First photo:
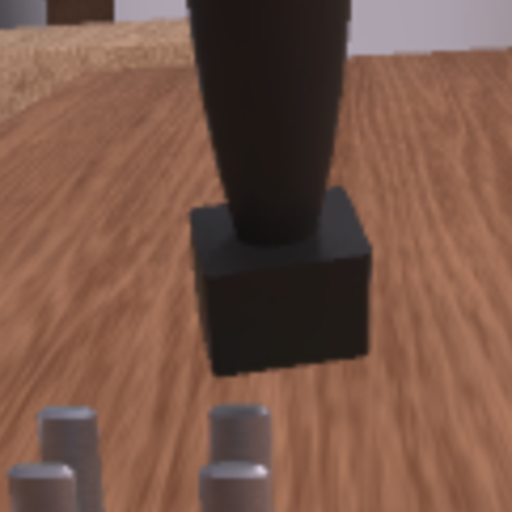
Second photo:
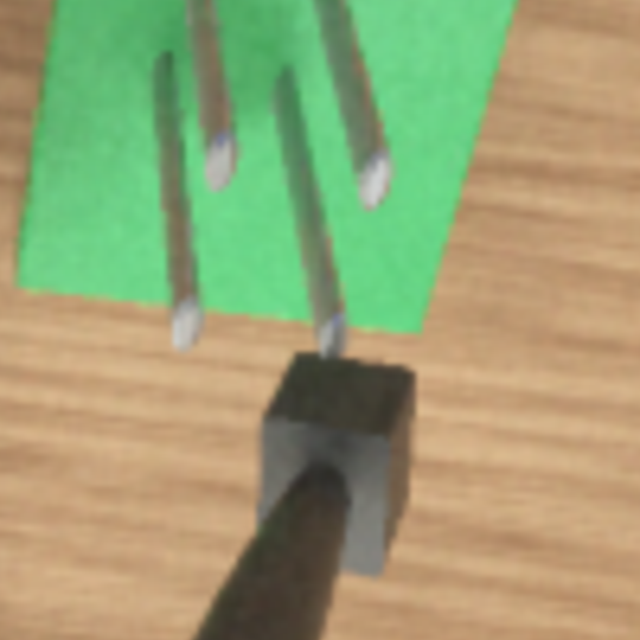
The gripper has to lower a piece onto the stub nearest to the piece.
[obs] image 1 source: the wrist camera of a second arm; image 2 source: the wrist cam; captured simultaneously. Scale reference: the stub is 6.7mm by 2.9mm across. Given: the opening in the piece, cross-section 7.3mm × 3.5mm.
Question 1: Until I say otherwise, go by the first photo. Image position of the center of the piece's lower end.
(280, 332)
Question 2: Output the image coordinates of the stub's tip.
(239, 406)
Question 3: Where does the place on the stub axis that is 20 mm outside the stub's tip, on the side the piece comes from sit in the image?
(233, 220)
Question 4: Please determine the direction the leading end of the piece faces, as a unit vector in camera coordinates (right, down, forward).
[0.13, 0.75, 0.65]
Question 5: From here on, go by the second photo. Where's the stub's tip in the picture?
(335, 345)
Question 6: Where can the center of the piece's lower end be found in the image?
(352, 427)
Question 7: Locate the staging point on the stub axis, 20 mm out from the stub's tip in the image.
(359, 469)
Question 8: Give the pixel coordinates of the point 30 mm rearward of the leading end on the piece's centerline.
(274, 607)
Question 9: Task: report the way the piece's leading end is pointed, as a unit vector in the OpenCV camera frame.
[0.31, -0.50, 0.81]
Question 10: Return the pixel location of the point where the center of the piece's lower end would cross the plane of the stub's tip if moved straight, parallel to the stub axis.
(343, 382)
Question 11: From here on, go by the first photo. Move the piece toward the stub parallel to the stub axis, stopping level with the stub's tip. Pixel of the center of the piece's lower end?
(281, 399)
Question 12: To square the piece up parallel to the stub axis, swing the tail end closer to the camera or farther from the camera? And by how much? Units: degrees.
Farther, 20 degrees
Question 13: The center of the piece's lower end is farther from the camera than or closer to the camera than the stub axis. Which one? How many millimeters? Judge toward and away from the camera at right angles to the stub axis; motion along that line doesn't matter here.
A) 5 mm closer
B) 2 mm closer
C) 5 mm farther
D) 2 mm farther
D
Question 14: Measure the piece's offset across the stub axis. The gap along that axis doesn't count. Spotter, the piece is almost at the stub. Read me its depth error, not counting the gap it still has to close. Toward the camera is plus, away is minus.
-2 mm
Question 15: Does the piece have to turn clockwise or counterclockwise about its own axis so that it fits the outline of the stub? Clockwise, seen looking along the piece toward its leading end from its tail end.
Clockwise
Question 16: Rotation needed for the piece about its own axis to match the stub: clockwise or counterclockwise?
Clockwise
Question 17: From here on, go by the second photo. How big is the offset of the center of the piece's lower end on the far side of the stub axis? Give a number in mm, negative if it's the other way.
5
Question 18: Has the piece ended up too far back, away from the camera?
Yes
